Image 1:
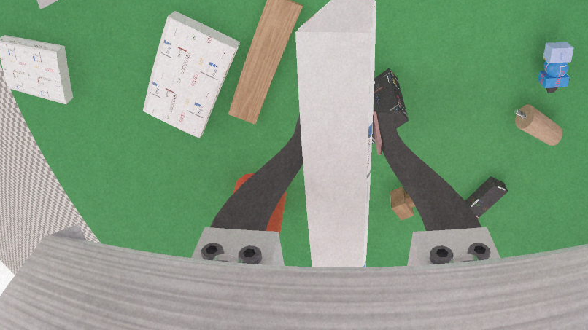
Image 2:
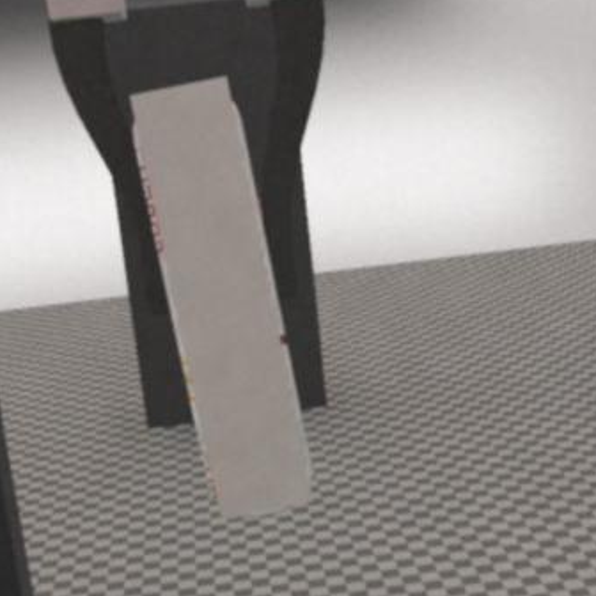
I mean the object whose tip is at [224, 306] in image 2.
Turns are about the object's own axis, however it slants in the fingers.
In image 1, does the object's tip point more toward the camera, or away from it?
Away
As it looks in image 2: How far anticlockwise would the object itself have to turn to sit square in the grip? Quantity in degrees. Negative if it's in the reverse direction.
-5
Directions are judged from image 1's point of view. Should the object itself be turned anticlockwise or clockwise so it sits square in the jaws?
Anticlockwise
